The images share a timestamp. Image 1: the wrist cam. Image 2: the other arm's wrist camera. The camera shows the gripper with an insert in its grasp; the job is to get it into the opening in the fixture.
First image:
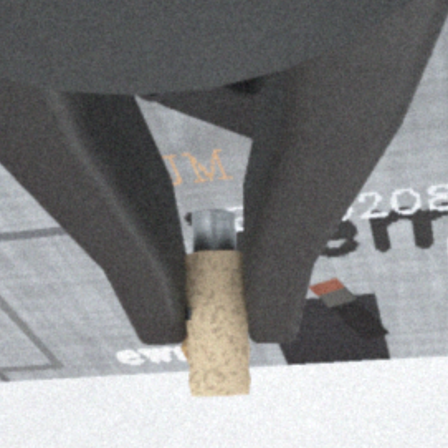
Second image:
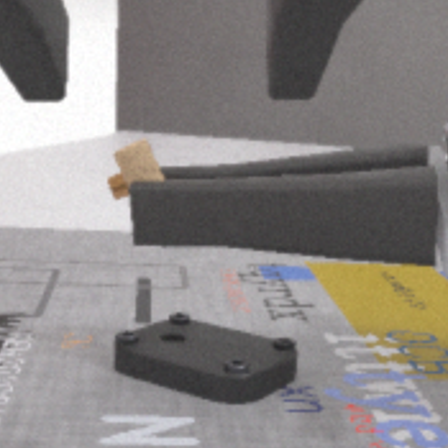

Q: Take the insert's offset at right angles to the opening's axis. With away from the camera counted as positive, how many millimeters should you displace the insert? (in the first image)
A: -2.0 mm
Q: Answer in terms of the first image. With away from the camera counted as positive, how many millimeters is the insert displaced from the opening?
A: 2.0 mm
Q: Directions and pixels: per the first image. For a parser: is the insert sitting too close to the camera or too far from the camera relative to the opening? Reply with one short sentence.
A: It is too far from the camera.
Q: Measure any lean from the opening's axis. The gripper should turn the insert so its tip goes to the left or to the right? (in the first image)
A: So the tip goes to the right.
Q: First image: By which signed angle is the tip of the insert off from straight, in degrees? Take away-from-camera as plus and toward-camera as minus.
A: -25°
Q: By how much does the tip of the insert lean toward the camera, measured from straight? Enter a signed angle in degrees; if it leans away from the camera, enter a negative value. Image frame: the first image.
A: 25°
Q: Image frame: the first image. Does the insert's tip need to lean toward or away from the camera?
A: It needs to lean away from the camera.
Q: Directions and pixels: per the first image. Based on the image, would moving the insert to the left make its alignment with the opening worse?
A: Yes
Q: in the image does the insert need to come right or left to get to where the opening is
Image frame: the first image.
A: right
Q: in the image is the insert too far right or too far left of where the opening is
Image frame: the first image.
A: too far left
